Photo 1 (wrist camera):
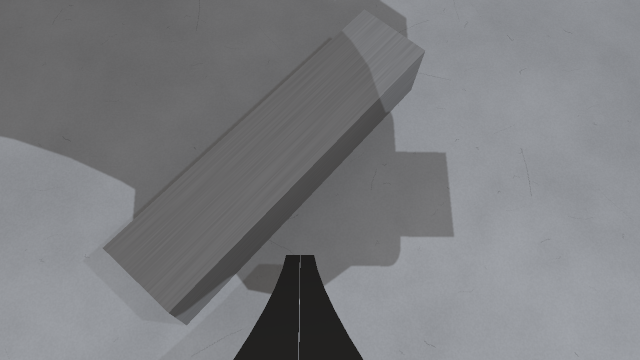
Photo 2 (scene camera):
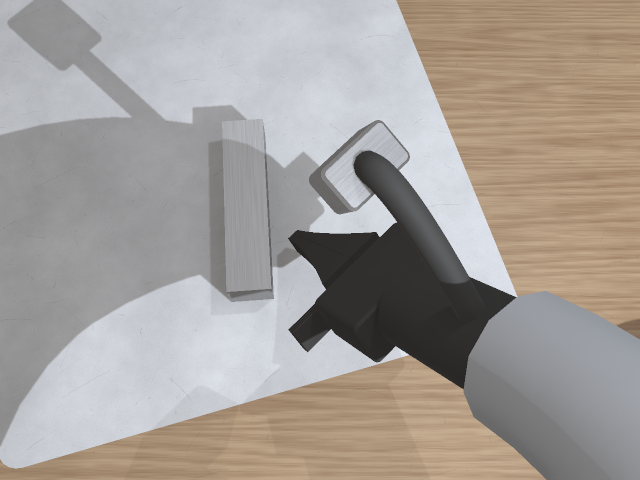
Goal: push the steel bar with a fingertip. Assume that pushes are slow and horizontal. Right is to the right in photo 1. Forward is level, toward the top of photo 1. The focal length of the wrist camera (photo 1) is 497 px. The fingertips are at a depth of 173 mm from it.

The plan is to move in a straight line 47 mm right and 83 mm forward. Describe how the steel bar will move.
It slides along with almost no turn.
